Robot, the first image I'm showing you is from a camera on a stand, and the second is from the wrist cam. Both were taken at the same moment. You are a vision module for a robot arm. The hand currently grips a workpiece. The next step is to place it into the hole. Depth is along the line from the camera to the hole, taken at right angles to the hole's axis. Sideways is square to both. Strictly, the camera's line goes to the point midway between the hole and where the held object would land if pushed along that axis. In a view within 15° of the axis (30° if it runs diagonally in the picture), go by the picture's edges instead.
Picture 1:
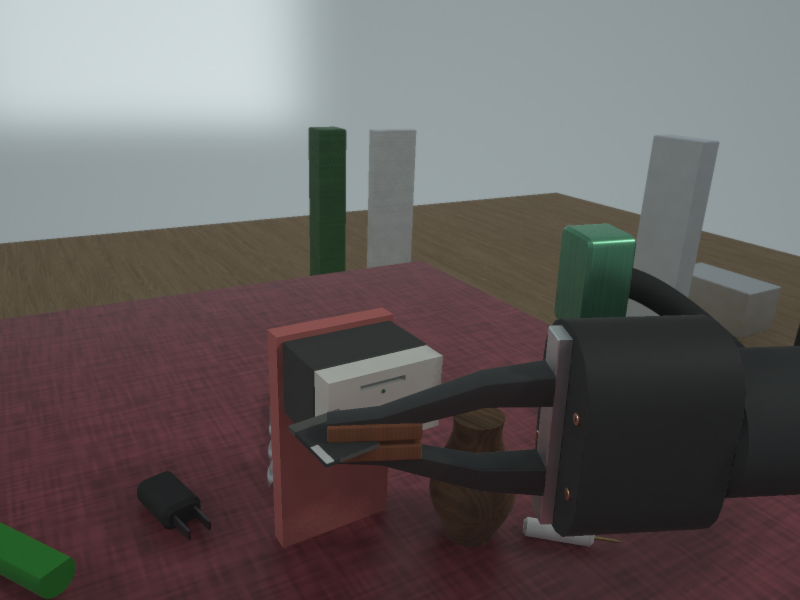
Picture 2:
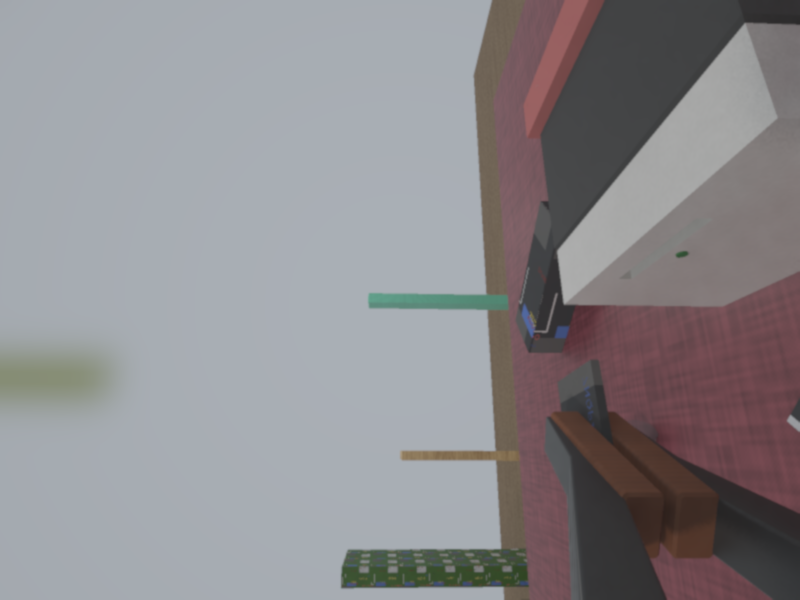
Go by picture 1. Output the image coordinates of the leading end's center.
[314, 419]

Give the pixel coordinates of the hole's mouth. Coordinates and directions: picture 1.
[383, 383]

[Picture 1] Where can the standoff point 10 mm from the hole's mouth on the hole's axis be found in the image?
[394, 391]

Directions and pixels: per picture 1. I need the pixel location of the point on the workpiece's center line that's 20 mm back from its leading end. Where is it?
[338, 440]

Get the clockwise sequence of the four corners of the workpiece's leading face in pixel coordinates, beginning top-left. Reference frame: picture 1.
[288, 425], [338, 408], [338, 412], [288, 430]

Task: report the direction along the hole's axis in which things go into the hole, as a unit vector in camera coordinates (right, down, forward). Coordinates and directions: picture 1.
[-0.53, -0.31, 0.79]

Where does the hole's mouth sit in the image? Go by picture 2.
[659, 253]

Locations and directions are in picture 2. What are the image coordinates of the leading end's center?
[576, 371]

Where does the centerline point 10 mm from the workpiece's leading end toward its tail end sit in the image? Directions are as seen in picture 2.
[581, 410]

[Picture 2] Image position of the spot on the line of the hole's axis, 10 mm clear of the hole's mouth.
[670, 304]

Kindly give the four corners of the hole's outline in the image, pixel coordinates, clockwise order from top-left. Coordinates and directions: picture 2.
[618, 278], [696, 218], [713, 218], [631, 279]

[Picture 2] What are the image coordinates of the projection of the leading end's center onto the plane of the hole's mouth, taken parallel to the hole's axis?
[569, 321]

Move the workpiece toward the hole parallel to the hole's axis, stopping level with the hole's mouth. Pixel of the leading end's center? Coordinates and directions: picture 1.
[300, 404]

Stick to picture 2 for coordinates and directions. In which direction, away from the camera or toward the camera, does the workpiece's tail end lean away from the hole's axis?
Toward

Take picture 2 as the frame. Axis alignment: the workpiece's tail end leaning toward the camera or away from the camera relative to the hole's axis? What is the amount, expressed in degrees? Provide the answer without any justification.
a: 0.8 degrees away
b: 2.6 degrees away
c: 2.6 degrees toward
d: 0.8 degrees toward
c

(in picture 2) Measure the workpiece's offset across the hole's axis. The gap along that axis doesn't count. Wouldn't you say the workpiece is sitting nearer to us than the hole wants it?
No

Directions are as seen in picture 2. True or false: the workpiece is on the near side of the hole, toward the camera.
False

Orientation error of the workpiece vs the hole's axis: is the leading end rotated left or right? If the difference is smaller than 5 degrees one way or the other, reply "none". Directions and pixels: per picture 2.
none

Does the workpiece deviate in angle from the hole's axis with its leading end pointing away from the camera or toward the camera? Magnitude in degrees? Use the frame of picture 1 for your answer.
1.9 degrees toward

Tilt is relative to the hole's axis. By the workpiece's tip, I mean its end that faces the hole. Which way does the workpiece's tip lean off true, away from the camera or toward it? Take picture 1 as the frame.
Toward
